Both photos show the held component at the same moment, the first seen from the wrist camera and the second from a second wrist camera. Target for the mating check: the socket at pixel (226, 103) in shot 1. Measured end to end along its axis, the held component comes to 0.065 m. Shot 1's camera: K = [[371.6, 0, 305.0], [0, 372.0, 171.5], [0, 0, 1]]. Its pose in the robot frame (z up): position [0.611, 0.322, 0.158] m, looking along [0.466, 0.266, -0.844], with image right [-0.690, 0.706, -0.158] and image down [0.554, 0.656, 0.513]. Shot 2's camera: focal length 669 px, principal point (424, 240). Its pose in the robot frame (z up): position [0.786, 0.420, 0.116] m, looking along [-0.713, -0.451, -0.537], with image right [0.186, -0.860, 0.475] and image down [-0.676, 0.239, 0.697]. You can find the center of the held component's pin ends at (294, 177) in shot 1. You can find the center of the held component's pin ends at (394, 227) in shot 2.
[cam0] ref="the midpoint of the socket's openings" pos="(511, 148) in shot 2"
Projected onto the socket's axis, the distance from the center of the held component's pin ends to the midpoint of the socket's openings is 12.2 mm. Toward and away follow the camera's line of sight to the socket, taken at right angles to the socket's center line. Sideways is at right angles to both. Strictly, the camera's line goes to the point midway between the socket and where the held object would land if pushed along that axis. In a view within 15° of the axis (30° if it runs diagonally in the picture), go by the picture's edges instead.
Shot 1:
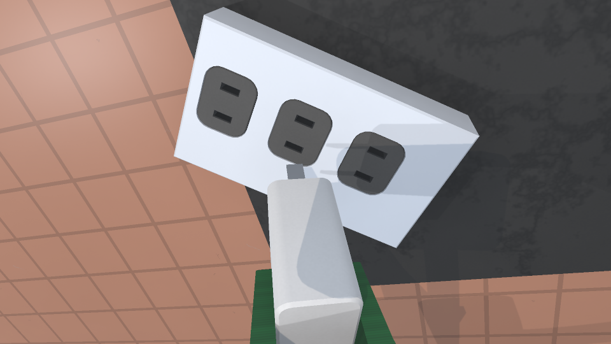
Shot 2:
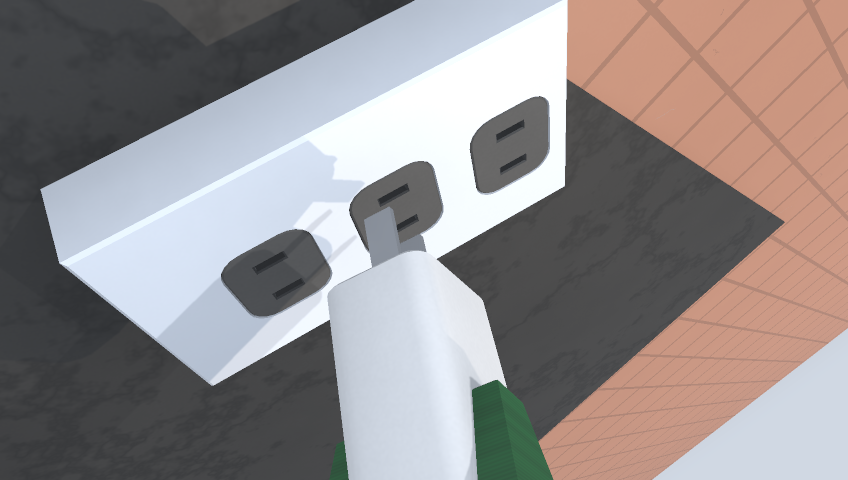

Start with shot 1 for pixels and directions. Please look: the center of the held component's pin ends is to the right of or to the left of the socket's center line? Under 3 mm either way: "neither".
right

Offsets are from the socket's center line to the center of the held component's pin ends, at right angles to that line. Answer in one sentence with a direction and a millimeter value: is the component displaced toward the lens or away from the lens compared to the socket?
It is displaced 6.2 mm away from the lens.

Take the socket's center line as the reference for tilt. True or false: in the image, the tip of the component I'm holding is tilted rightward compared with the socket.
False

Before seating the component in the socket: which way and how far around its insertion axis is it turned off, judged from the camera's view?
counterclockwise 19°

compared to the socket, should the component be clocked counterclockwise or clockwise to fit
clockwise
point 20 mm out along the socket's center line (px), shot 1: (207, 123)
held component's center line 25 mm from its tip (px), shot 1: (301, 223)
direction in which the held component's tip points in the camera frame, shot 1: [-0.12, -0.63, 0.77]
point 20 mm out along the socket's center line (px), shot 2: (559, 202)
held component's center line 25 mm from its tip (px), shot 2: (414, 328)
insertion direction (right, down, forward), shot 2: [-0.48, -0.70, 0.54]
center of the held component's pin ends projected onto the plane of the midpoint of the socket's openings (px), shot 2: (369, 189)
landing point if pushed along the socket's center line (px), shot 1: (299, 162)
